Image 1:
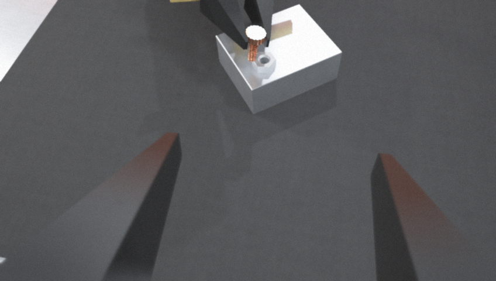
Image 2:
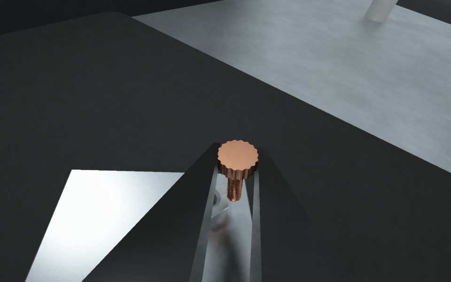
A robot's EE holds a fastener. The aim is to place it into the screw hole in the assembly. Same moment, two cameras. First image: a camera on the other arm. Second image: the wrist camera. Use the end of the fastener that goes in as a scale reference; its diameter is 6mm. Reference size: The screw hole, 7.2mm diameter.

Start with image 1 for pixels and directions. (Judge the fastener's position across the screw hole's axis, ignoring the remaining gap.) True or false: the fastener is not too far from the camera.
True
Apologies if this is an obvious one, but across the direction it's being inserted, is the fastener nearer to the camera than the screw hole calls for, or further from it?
nearer
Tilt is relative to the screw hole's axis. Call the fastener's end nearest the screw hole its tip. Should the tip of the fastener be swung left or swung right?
It should be swung right.
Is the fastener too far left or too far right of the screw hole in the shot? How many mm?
Left, 9 mm
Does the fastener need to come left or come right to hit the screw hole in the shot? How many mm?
Right, 9 mm
